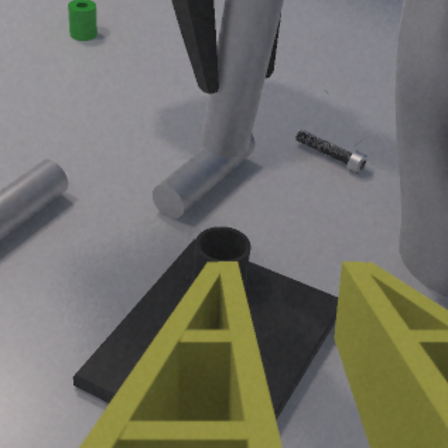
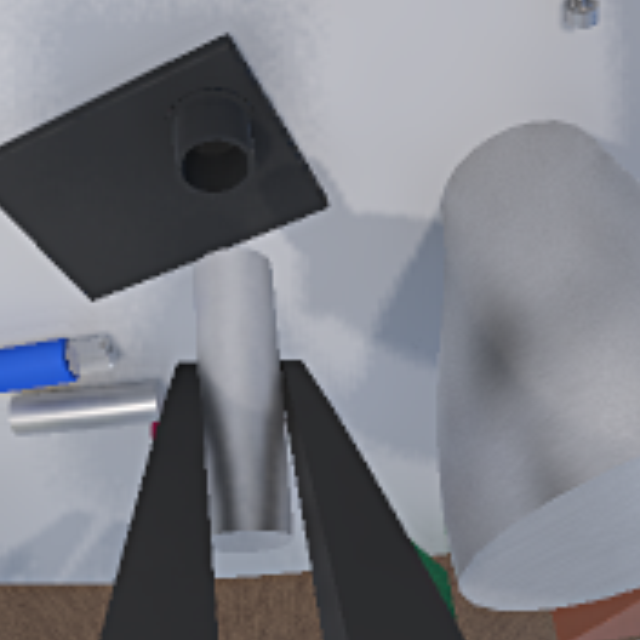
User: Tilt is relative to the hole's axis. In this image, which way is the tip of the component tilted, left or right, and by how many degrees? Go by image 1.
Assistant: Left, 5 degrees
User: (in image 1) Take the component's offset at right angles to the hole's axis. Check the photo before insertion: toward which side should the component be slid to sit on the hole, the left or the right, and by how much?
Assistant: The right, 2.9 mm
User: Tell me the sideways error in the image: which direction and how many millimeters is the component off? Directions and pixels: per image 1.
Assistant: Left, 2.9 mm
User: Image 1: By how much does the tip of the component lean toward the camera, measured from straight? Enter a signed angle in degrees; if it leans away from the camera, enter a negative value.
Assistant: -7°
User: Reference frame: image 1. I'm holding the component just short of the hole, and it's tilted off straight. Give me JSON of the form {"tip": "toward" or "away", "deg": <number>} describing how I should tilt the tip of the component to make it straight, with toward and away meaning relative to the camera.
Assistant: {"tip": "toward", "deg": 7}
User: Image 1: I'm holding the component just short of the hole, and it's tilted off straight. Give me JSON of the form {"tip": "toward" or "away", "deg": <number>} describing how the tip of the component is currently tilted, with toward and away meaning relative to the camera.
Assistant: {"tip": "away", "deg": 7}
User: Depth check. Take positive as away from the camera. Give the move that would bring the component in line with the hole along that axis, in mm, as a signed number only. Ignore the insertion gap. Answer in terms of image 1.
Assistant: -5.9
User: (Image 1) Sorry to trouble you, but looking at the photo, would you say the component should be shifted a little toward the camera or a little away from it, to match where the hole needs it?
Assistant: toward
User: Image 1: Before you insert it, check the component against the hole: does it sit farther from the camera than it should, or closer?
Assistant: Farther
